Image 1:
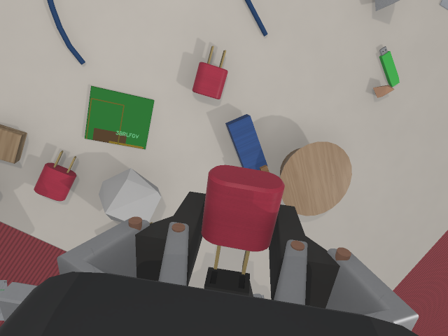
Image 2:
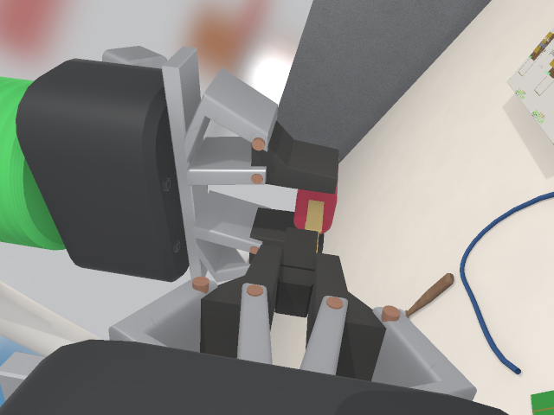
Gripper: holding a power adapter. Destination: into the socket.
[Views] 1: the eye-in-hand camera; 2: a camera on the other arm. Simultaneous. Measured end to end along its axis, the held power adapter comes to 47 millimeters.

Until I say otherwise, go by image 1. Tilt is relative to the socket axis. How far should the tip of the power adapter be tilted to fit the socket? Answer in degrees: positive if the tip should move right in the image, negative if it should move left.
+2°
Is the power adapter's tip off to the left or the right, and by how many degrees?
The left, 2°
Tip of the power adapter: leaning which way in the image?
Left
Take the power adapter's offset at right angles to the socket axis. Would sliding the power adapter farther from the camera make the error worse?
Yes
